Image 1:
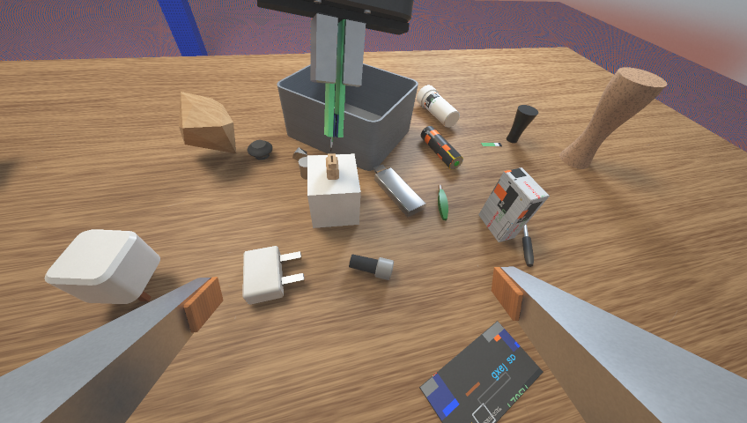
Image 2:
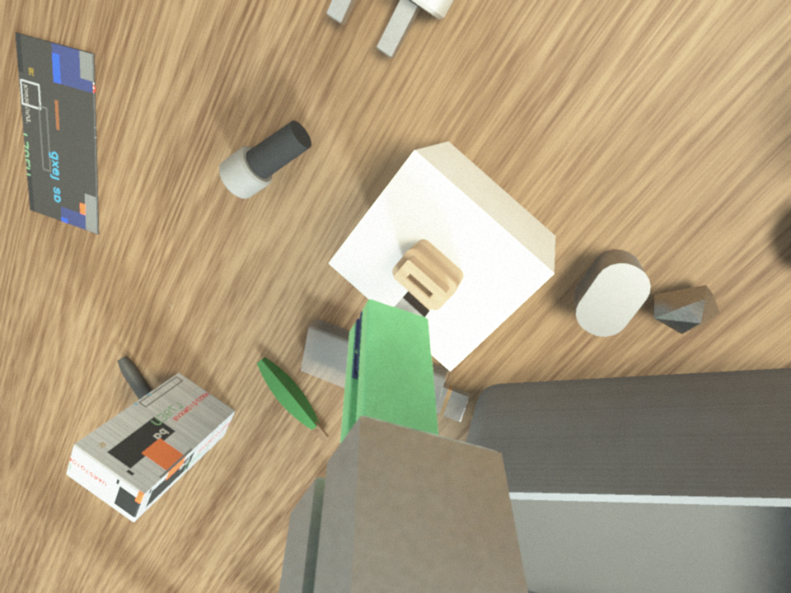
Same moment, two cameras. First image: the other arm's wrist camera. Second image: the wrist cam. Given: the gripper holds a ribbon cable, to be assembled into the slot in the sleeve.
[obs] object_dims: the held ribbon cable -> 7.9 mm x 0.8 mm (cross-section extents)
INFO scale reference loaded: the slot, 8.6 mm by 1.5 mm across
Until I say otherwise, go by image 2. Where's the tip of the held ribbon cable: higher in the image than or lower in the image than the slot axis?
lower
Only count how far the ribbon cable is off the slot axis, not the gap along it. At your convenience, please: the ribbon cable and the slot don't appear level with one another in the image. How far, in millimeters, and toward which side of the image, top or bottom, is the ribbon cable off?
Toward the bottom, 1 mm
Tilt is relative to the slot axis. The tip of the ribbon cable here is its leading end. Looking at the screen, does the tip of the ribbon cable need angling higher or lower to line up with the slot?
Lower
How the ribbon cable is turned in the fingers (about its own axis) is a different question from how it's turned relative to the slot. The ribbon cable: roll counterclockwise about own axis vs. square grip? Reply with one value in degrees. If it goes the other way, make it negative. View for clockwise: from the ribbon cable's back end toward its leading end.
-8
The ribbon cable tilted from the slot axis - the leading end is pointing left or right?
right
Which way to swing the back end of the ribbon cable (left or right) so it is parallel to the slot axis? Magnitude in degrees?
7 deg right
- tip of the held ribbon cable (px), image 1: [330, 148]
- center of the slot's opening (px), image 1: [331, 158]
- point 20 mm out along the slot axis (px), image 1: [330, 140]
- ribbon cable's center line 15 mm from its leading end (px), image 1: [332, 134]
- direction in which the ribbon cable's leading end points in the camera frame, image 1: [-0.25, 0.63, 0.73]
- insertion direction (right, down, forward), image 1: [-0.07, 0.63, 0.77]
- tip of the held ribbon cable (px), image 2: [418, 301]
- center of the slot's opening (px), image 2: [419, 285]
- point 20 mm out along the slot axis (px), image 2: [398, 311]
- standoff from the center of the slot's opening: 10 mm
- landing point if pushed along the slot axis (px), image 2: [427, 289]
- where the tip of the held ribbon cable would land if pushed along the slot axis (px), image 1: [331, 157]
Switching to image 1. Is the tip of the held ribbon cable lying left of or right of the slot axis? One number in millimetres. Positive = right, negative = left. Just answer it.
-1
